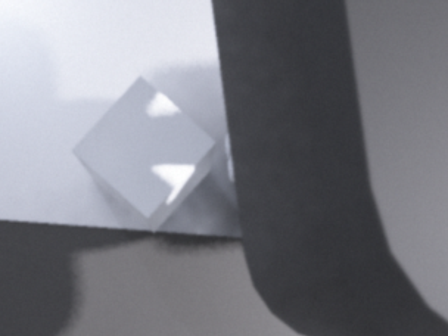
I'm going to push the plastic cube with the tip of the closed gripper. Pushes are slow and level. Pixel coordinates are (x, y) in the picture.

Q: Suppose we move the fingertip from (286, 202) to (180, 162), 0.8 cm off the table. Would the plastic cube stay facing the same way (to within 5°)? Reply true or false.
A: false
